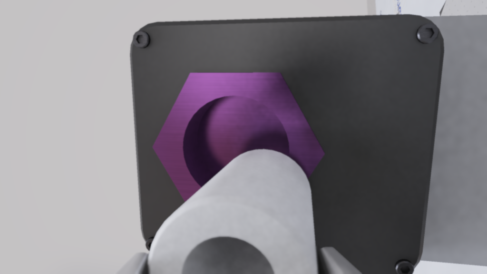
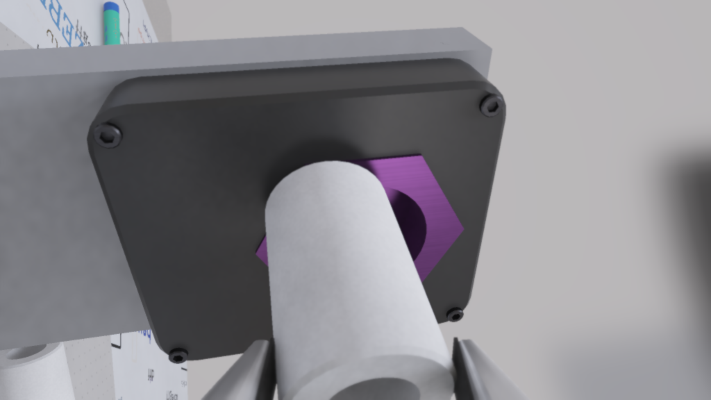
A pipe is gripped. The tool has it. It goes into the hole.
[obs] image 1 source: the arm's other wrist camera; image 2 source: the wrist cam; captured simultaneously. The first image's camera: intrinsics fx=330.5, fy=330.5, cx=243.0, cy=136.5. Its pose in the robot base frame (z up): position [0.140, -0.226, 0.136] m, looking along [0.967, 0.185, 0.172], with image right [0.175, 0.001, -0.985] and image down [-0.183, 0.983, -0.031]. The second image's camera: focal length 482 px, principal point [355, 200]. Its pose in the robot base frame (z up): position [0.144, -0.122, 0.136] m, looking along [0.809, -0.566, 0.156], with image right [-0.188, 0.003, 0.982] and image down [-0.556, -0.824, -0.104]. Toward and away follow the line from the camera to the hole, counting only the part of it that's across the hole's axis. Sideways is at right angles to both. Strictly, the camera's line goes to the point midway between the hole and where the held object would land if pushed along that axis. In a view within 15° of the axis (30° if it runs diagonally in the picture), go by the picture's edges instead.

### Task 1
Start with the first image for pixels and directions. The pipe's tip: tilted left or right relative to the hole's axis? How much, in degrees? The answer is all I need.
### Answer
2° right
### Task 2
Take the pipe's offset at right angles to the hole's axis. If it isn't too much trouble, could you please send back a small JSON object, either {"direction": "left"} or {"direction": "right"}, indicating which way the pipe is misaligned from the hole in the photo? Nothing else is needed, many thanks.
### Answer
{"direction": "right"}
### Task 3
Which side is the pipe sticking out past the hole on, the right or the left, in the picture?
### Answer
right
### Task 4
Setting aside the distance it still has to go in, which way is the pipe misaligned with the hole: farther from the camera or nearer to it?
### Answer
Farther
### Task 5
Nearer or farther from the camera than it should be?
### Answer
farther
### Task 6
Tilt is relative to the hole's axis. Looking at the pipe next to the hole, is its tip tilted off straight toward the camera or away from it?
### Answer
Its tip is tilted off away from the camera.
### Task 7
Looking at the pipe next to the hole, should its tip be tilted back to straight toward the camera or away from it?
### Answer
Its tip should be tilted back toward the camera.
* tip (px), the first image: [263, 195]
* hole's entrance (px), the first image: [234, 150]
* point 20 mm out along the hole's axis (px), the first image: [219, 167]
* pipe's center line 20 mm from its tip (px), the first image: [253, 219]
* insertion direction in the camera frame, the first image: [0.18, -0.18, 0.97]
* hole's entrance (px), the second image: [363, 241]
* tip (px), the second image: [327, 212]
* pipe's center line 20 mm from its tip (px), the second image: [341, 274]
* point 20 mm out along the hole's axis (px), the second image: [381, 296]
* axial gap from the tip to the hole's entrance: 3.7 mm
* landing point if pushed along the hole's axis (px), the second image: [325, 203]
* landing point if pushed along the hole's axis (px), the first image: [264, 191]
